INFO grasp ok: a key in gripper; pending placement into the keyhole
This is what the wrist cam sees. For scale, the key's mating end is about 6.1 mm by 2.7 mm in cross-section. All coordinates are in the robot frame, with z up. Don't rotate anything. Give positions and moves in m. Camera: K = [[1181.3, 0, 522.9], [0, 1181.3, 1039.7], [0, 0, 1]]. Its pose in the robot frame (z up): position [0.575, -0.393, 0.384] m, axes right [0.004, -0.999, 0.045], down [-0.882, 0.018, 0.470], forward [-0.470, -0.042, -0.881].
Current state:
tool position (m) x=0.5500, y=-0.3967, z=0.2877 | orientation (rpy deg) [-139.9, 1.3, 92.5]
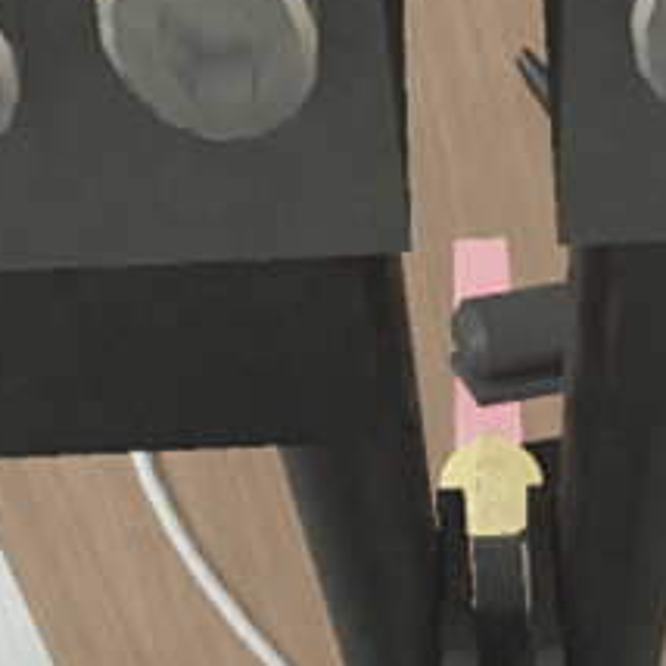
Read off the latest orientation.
[-139.9, 1.3, 92.5]
